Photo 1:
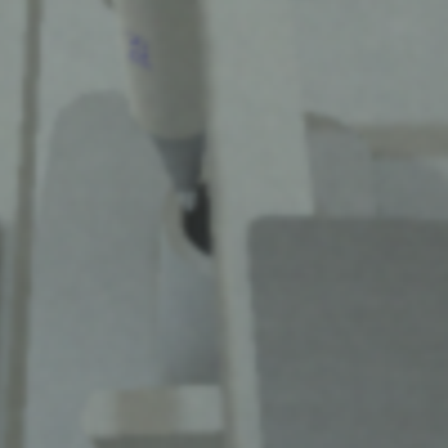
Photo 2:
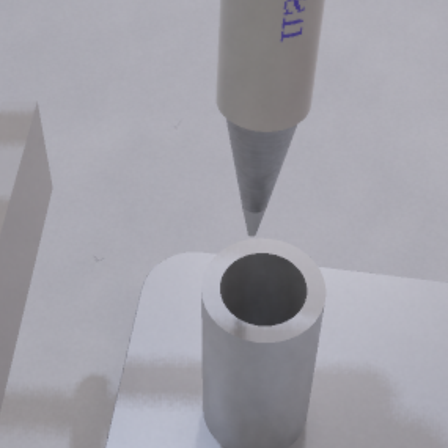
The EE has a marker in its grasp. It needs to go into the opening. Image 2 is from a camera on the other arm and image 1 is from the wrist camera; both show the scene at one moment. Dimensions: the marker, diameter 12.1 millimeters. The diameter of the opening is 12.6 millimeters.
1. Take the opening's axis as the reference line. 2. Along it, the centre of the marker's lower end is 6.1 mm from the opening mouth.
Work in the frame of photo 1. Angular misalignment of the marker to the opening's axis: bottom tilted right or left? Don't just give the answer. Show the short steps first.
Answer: Bottom at (189, 207)
30 mm back along its center line: (172, 76)
If it were straight, that would be at (194, 81)
The difference has a component of 22.4 px left
At about 7.93 px/mm, that's 22.4 / 7.93 = 2.8 mm
Its upper end leans asin(2.8 / 30) = 5° that way, so its bottom points right
=> right
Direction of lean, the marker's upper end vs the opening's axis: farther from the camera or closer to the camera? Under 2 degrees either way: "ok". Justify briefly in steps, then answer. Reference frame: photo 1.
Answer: Bottom at (189, 207)
30 mm back along its center line: (172, 76)
If it were straight, that would be at (194, 81)
The difference has a component of 3.4 px farther from the camera
At about 6.72 px/mm, that's 3.4 / 6.72 = 0.5 mm
Its upper end leans asin(0.5 / 30) = 1° that way, so its bottom points closer to the camera
=> ok
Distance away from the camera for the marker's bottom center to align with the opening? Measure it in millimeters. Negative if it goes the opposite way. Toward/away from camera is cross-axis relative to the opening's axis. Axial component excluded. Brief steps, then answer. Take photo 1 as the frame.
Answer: Photo 1: bottom at (189, 207), opening at (224, 218)
Photo 2: bottom at (251, 233), opening at (263, 288)
Let g be the gap along the axis, d the offset away from photo 1's camera, and s the offset to the right in photo 1
s ≈ -5.0 mm
In photo 1 it looks 0.8 mm out along the axis: 0.5 g + 0.87 d + 0.02 s = 0.8
In photo 2 it looks 7.7 mm out along the axis: 0.55 g - 0.04 d - 0.83 s = 7.7
Solving: g = 6.3 mm, d = -2.6 mm
=> 2.6
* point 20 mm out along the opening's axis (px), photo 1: (230, 140)
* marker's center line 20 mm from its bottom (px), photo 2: (260, 130)
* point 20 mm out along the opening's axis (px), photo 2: (269, 202)
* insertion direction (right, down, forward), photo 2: [0.02, 0.65, 0.76]
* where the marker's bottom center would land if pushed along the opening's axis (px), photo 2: (250, 258)
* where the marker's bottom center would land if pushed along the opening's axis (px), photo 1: (188, 230)
